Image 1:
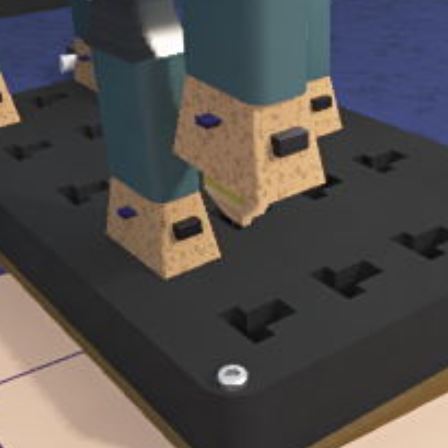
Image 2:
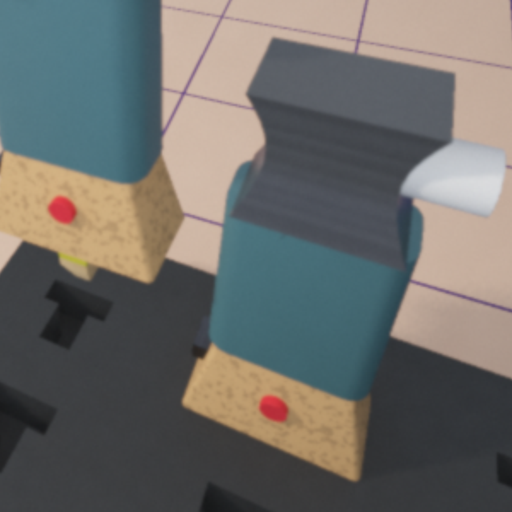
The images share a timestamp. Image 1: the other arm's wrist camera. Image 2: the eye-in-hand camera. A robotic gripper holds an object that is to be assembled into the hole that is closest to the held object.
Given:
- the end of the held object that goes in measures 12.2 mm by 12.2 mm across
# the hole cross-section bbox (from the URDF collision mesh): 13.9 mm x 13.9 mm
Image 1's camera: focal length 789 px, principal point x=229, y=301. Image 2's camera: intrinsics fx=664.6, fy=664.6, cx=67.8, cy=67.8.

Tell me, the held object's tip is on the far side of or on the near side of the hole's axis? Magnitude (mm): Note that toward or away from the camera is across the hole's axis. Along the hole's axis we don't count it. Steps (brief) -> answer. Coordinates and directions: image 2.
Image 2: tip at x=91, y=265, hole at x=69, y=315
Image 1: tip at x=247, y=215, hole at x=262, y=316
Let g be the gap along the axis, d the offset away from image 2's camera, and s the offset to the right in image 2
s ≈ 4.7 mm
In image 2 it looks 8.4 mm out along the axis: 0.59 g + 0.81 d - 0.02 s = 8.4
In image 1 it looks 20.8 mm out along the axis: 0.82 g - 0.51 d + 0.25 s = 20.8
Solving: g = 21.0 mm, d = -4.8 mm
So: 4.8 mm to the near side
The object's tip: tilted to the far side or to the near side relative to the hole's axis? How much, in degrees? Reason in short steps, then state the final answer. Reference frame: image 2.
If it were straight, the object would be seen about 40° from end-on
It's seen about 41° from end-on
Its back end leans 41 - 40 = 1° to the far side, so its tip points to the near side
So: 1° to the near side
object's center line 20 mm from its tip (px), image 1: x=244, y=123
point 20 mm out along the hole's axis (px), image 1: x=258, y=233
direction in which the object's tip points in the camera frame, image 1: [0.04, 0.81, 0.58]
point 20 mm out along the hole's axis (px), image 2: x=65, y=249
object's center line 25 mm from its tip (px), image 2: x=81, y=159
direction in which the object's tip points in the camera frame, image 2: [0.08, 0.84, 0.53]
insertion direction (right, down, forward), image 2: [0.04, 0.83, 0.55]
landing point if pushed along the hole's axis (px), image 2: x=93, y=335
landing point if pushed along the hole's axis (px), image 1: x=252, y=300
